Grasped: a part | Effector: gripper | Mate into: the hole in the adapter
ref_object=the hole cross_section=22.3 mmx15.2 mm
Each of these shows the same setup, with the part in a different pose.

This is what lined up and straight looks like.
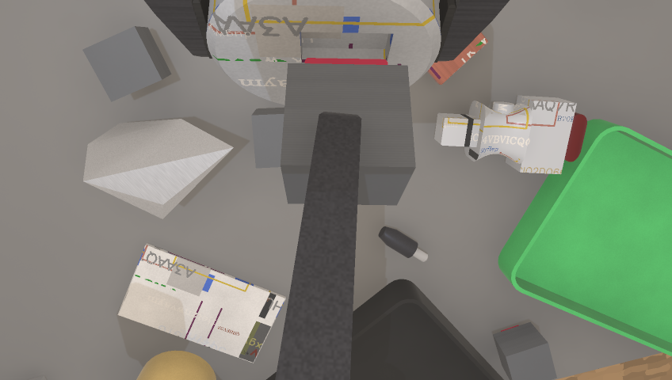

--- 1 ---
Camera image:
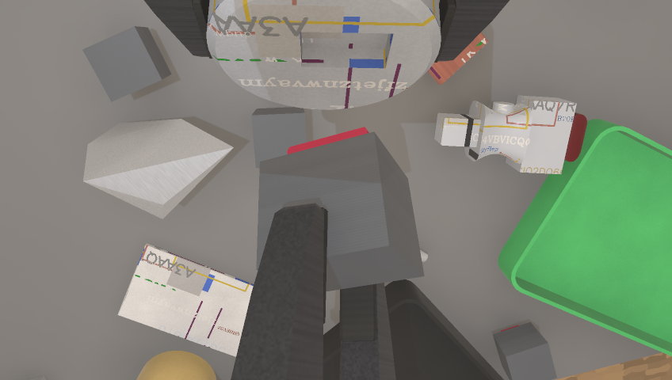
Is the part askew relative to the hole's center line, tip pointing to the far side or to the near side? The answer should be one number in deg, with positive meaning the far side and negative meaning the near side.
5.1
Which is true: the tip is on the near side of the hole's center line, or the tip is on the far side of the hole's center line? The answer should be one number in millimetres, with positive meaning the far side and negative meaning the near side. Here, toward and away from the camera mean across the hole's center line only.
0.1
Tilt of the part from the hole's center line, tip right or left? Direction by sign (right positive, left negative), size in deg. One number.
-4.2
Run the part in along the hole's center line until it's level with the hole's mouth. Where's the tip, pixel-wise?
(336, 51)
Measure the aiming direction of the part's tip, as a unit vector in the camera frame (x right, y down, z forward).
[-0.06, -0.92, 0.39]

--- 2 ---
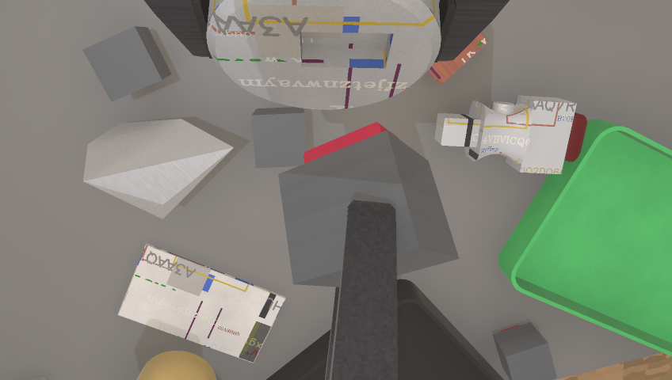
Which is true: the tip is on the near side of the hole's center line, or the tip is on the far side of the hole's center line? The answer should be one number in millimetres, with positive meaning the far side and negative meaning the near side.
-1.4
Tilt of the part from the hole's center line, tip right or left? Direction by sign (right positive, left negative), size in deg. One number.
-11.7
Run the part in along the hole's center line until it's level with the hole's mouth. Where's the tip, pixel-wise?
(351, 47)
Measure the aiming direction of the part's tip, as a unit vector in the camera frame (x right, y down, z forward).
[-0.19, -0.93, 0.31]
